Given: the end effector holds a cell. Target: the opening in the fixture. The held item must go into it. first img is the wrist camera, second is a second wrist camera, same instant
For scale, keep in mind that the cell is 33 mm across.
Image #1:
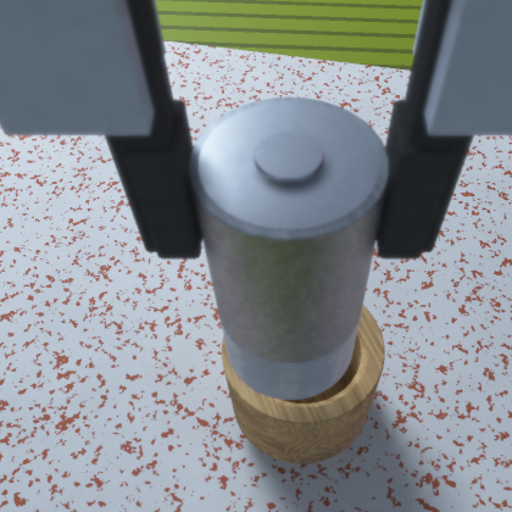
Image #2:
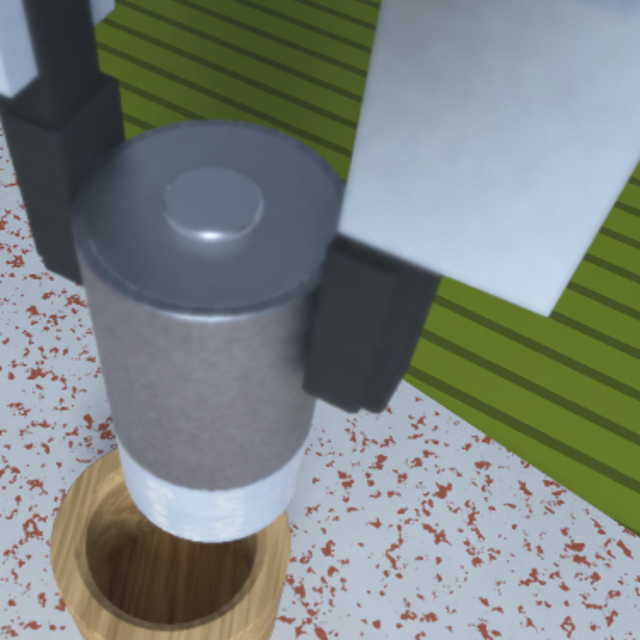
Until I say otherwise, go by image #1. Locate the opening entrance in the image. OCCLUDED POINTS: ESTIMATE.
(303, 346)
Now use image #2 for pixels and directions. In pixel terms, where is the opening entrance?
(170, 536)
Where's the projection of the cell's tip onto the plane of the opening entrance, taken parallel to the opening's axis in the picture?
(212, 508)
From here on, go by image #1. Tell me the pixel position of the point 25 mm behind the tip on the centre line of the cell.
(289, 286)
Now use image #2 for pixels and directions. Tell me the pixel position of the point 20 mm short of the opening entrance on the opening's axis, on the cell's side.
(165, 492)
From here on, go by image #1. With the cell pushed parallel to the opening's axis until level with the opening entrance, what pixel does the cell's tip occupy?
(290, 376)
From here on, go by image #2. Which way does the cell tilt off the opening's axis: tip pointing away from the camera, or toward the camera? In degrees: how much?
0°
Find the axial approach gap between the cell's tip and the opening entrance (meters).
0.0204
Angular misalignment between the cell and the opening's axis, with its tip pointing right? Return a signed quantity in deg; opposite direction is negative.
0
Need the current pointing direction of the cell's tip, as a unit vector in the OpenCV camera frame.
[0.00, 0.50, 0.86]
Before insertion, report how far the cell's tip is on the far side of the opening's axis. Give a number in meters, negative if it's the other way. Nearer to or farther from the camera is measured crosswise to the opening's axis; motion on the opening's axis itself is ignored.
0.0058
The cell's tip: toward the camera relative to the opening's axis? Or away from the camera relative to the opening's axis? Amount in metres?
0.0058 m away
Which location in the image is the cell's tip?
(212, 461)
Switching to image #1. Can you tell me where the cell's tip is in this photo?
(290, 342)
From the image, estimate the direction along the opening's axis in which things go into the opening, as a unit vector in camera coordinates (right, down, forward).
[0.00, 0.51, 0.86]
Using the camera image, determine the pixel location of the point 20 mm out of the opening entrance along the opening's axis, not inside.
(304, 310)
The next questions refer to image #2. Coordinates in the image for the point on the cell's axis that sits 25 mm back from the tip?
(212, 384)
